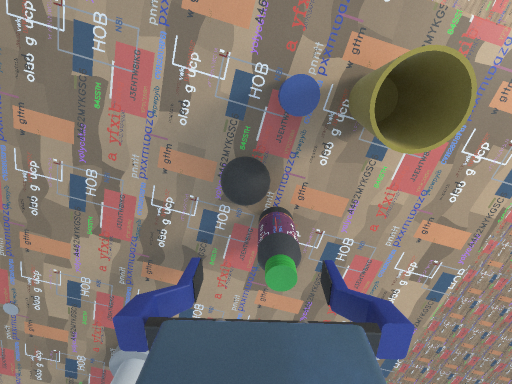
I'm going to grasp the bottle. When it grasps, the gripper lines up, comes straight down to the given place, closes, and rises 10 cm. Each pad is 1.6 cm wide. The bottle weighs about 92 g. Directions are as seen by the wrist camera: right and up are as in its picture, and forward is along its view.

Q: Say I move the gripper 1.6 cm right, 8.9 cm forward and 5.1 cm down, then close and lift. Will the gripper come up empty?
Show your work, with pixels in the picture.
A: Open fingertips: [237, 293] and [314, 295]
Their height above the table: 9.0 cm
Way in: clear.
Between the pads: nothing. They close 0.9 cm to the side of it.
Answer: Yes

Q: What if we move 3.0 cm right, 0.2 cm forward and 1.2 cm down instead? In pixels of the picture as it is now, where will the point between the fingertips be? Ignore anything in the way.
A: [309, 286]

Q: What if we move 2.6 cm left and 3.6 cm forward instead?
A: [227, 255]

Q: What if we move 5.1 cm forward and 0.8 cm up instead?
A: [260, 241]

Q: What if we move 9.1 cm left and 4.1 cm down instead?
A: [116, 334]
